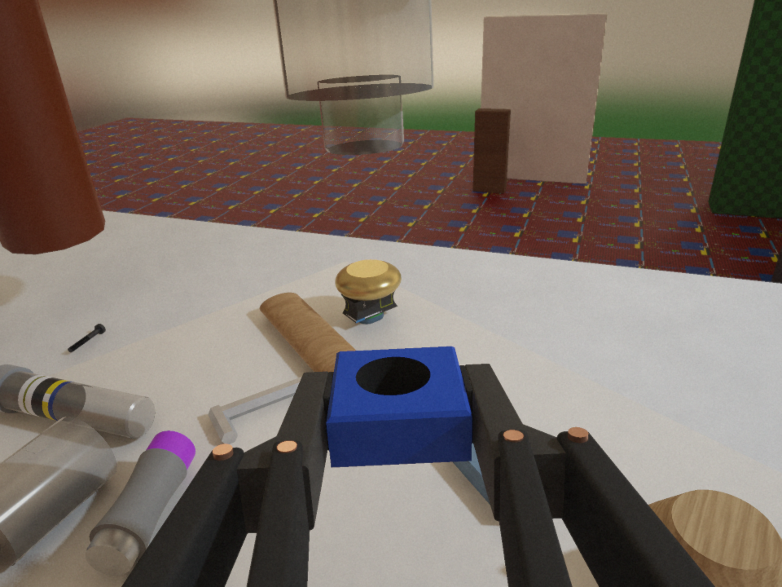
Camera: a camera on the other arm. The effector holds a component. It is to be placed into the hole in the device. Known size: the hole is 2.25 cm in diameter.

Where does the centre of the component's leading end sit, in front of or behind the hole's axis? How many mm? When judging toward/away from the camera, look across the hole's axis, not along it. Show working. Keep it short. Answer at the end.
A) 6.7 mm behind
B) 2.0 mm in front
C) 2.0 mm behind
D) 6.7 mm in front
Tip at x=364, y=147, hole at x=393, y=374
Gap along the axis ≈ 66.4 mm
Pushed straight in, it lands at x=378, y=364
Its miss has a component of 11.1 px away from the viewer
Scale that way ≈ 1.65 px/mm
Offset = 11.1 / 1.65 = 6.7 mm
So: A

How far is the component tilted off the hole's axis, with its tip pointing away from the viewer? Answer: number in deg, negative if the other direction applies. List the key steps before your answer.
If it were straight, the component would be seen about 82° from end-on
It's seen about 80° from end-on
Its rear end leans 82 - 80 = 2° toward the viewer, so its tip points away from the viewer
So: 2

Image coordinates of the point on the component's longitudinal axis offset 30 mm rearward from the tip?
x=354, y=23

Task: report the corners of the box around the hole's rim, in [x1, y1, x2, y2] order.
[355, 356, 430, 395]

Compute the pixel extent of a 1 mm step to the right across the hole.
3.3

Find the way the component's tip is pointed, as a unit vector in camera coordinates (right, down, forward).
[0.06, 0.91, 0.42]

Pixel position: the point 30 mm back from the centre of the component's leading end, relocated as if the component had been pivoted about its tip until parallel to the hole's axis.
x=356, y=23

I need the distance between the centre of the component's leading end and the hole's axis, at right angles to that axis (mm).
8.0 mm
